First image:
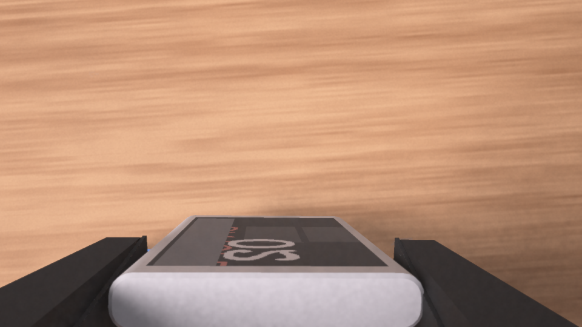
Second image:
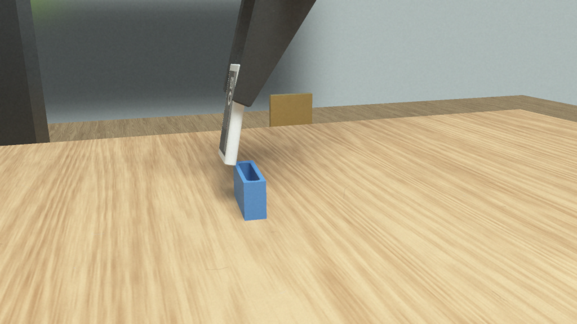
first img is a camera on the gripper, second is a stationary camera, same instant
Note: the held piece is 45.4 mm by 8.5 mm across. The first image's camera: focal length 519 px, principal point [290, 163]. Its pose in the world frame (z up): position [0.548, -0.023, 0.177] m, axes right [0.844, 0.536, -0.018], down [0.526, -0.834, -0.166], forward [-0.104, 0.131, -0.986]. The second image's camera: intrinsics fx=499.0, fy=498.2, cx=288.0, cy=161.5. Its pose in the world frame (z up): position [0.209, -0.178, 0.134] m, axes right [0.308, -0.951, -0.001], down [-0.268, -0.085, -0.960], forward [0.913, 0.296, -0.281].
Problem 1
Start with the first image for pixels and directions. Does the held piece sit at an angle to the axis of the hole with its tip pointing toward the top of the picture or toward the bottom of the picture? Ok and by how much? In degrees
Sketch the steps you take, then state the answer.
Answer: Tip at [265, 230]
50 mm back along its center line: [267, 270]
If it were straight, that would be at [246, 220]
The difference has a component of 50.7 px toward the bottom of the picture
At about 5.53 px/mm, that's 50.7 / 5.53 = 9.2 mm
Its rear end leans asin(9.2 / 50) = 11° that way, so its tip points toward the top of the picture
Final answer: 11 degrees up

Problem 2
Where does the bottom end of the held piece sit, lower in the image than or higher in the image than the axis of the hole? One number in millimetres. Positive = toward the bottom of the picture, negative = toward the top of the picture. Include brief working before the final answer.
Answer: Tip at [265, 230], hole at [192, 277]
Gap along the axis ≈ 3.6 mm
Pushed straight in, it lands at [265, 231]
Its miss has a component of 46.3 px toward the top of the picture
Scale that way ≈ 3.58 px/mm
Offset = 46.3 / 3.58 = 12.9 mm
Final answer: -12.9

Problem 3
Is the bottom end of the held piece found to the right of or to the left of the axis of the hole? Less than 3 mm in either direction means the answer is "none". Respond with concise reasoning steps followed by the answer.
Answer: Tip at [265, 230], hole at [192, 277]
Gap along the axis ≈ 3.6 mm
Pushed straight in, it lands at [265, 231]
Its miss has a component of 72.5 px right
Scale that way ≈ 3.52 px/mm
Offset = 72.5 / 3.52 = 20.6 mm
Final answer: right

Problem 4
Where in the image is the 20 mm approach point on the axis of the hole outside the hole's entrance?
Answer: [175, 281]

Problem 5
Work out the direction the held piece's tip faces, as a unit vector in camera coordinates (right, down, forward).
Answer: [-0.06, -0.02, 1.00]

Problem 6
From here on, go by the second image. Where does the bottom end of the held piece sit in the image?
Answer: [226, 159]

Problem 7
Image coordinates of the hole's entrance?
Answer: [248, 170]

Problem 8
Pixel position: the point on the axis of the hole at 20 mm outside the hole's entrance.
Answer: [247, 143]

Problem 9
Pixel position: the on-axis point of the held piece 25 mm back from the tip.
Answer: [231, 126]

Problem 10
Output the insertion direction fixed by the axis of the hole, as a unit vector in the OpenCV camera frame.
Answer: [0.00, 0.96, 0.28]

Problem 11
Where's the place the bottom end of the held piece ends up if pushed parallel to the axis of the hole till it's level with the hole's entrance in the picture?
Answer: [226, 164]
